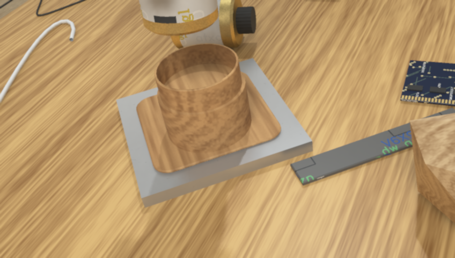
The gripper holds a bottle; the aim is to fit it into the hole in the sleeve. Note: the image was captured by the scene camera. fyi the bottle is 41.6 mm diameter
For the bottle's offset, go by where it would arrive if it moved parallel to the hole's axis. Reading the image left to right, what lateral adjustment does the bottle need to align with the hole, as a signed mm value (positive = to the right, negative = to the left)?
+2 mm

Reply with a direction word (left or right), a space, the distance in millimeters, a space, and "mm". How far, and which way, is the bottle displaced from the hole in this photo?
left 2 mm

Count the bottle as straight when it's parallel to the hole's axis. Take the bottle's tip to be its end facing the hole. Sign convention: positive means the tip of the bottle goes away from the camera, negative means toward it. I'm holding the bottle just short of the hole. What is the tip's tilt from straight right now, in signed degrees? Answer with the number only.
-5

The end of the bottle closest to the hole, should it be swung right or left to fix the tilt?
It should be swung right.
